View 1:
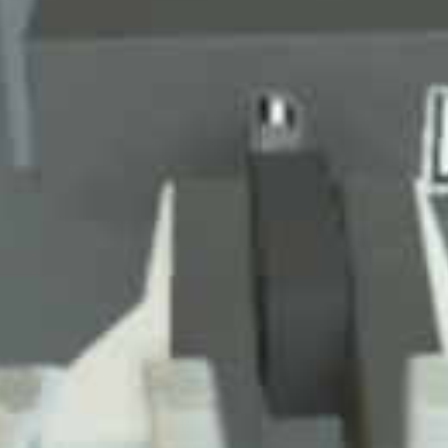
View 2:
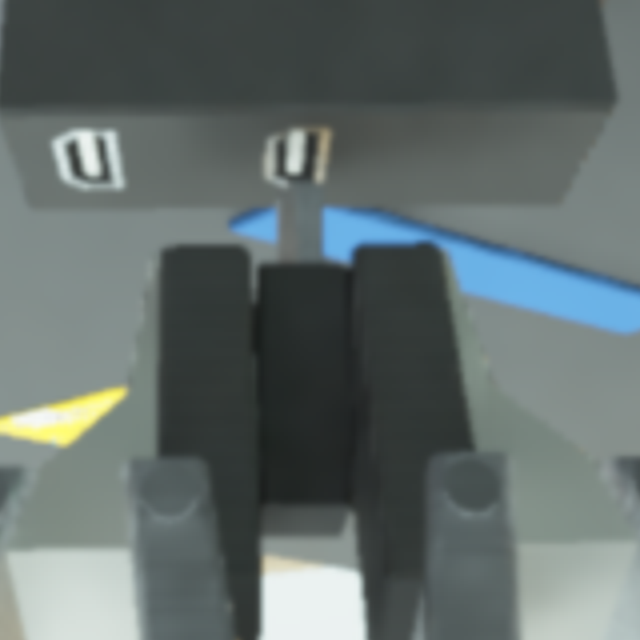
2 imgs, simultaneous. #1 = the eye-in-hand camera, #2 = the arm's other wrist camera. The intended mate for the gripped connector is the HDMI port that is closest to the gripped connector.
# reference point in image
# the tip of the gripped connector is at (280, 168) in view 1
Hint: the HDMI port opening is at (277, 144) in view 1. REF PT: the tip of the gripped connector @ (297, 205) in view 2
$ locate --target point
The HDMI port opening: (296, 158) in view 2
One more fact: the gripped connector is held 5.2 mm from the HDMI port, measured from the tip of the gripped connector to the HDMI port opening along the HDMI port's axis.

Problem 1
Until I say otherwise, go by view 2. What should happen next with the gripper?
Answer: It's lined up and straight, so guide it straight in.
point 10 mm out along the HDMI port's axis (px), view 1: (282, 192)
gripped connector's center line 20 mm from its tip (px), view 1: (296, 281)
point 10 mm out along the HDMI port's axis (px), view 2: (300, 250)
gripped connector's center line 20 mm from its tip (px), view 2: (300, 404)
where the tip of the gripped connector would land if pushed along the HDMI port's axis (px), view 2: (295, 158)
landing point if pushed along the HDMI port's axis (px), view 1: (277, 144)
